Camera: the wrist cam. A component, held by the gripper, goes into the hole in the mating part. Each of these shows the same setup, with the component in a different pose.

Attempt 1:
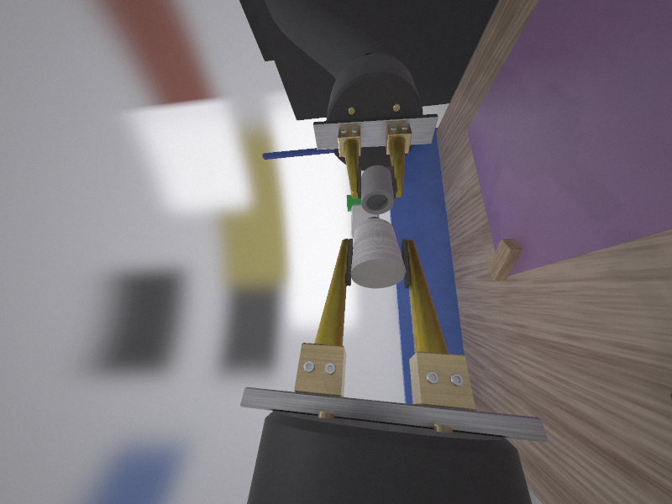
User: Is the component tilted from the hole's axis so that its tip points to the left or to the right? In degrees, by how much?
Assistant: 2° left

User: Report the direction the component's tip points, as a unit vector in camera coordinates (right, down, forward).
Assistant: [0.03, -0.78, 0.62]

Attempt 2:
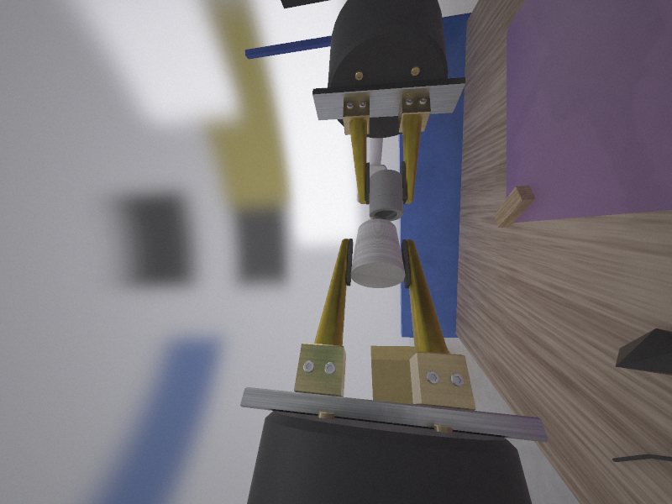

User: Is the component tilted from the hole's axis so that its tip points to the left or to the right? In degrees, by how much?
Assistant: 1° left

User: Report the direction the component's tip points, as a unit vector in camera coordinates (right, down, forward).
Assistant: [0.09, -0.83, 0.55]

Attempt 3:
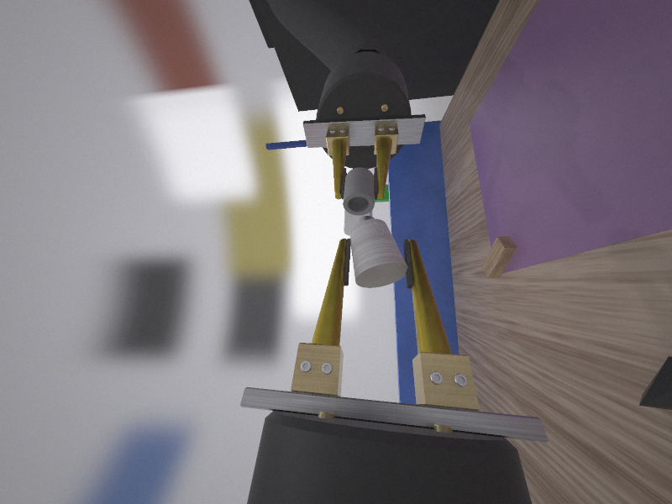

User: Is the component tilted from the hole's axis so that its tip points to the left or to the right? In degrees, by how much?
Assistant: 14° left

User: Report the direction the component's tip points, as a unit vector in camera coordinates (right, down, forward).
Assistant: [-0.16, -0.83, 0.53]

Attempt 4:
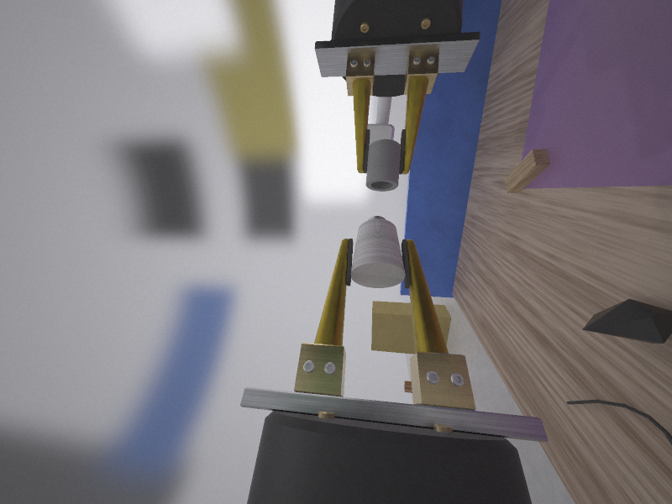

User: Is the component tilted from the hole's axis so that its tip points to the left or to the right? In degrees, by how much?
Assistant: 4° left

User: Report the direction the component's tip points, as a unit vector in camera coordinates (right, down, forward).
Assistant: [0.09, -0.83, 0.55]

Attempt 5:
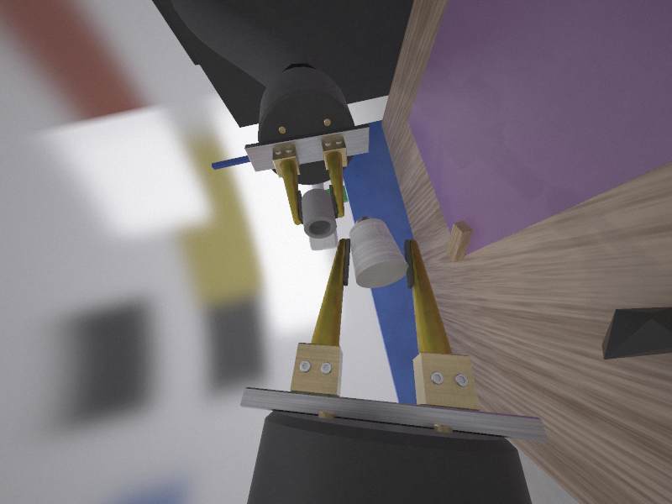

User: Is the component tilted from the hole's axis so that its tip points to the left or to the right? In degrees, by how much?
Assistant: 2° left

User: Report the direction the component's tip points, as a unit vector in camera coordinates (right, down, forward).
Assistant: [-0.18, -0.81, 0.56]

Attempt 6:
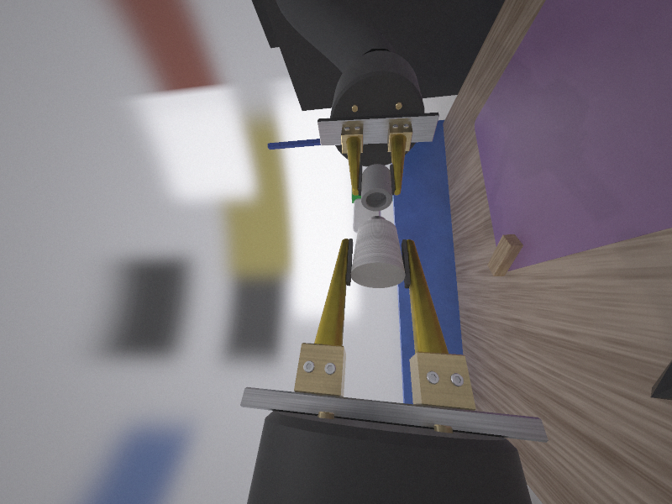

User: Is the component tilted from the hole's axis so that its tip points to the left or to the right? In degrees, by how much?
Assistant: 0°

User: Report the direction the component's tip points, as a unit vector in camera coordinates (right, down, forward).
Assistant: [0.09, -0.83, 0.55]

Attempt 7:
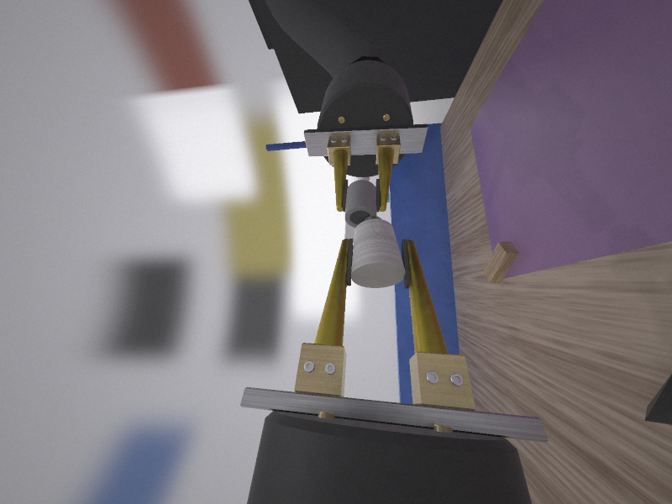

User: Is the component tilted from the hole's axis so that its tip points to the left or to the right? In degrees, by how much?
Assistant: 4° left

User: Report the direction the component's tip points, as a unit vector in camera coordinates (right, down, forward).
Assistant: [0.02, -0.83, 0.56]

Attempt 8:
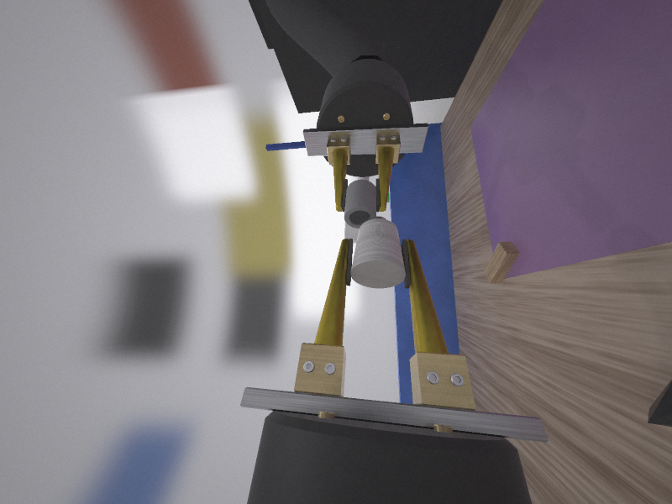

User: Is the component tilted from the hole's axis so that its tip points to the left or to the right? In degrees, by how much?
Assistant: 1° right

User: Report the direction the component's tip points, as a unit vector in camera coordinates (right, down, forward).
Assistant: [0.12, -0.81, 0.58]
